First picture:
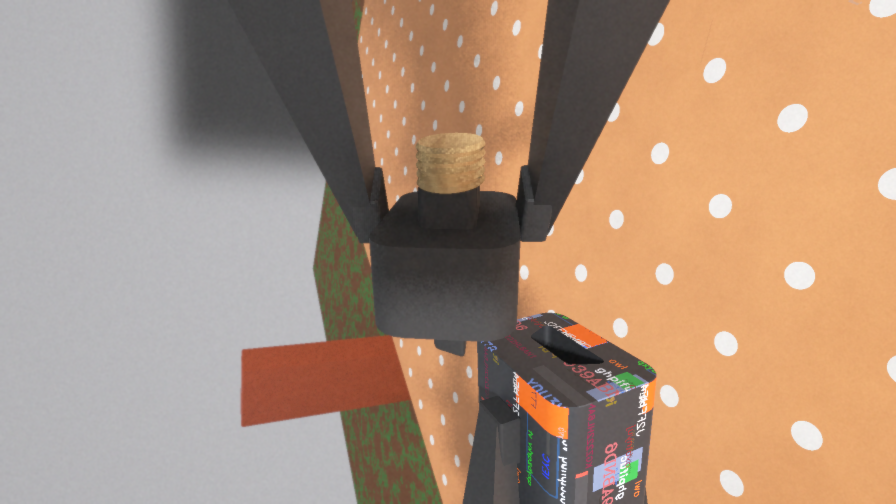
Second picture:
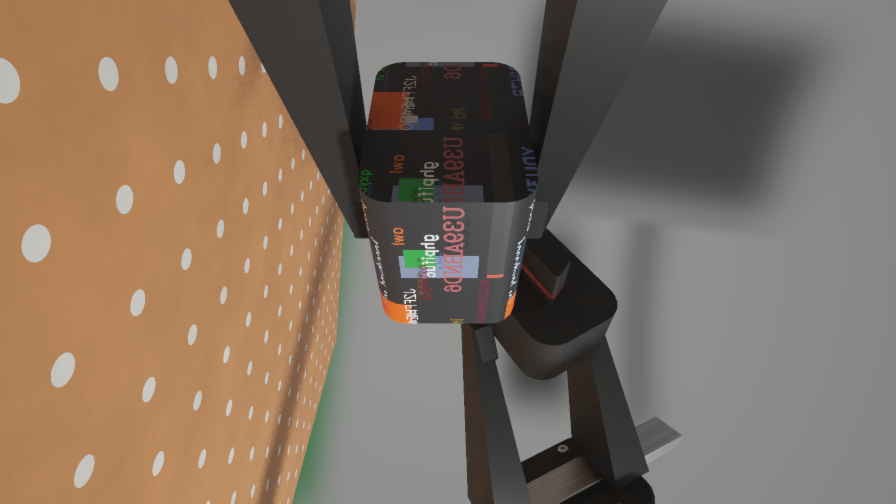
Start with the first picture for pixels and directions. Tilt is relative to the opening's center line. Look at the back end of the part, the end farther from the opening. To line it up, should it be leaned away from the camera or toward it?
Away
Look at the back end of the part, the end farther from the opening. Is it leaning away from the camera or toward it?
Toward it
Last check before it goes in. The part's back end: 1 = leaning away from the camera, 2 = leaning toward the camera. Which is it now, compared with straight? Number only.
2
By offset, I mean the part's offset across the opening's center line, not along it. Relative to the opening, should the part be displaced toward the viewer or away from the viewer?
Away from the viewer
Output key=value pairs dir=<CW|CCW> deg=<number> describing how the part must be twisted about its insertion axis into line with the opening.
dir=CCW deg=31
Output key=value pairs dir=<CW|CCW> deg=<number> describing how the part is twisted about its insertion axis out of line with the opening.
dir=CW deg=31
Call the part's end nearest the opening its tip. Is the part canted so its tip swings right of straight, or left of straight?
Left
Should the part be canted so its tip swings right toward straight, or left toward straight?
Right
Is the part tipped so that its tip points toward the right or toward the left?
Its tip points toward the left.
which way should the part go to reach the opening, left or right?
right
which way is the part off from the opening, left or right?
left
